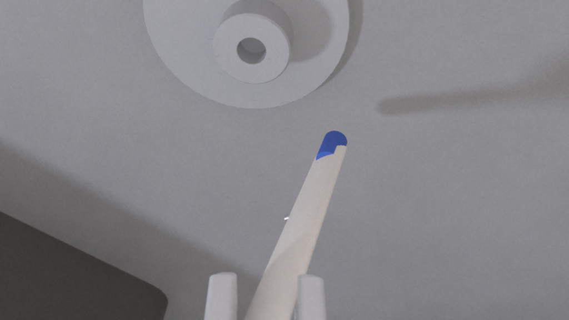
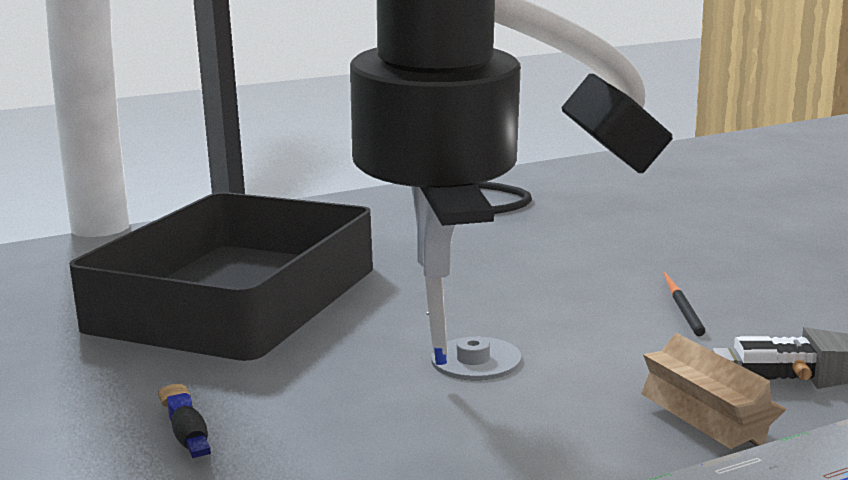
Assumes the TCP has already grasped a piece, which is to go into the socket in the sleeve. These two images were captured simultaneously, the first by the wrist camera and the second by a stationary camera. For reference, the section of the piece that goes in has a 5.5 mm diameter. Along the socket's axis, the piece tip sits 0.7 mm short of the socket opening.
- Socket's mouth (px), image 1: (251, 51)
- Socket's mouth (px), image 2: (473, 343)
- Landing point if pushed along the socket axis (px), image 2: (441, 364)
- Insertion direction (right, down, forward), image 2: [0.02, 0.95, 0.32]
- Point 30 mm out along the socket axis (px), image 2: (472, 287)
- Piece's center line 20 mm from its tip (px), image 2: (437, 322)
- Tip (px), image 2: (441, 363)
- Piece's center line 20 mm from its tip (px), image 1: (313, 197)
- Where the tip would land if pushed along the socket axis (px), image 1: (336, 137)
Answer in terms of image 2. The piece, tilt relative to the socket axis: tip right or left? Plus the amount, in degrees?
4° right
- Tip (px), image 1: (335, 139)
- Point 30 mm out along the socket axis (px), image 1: (227, 138)
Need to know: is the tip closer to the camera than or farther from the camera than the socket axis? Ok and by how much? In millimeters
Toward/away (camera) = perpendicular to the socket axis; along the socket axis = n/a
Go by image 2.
24.3 mm closer
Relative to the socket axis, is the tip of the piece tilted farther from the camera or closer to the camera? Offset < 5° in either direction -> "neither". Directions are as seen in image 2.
Closer
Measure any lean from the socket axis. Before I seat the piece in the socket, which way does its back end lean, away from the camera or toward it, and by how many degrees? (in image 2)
Away from the camera, by 12 degrees.
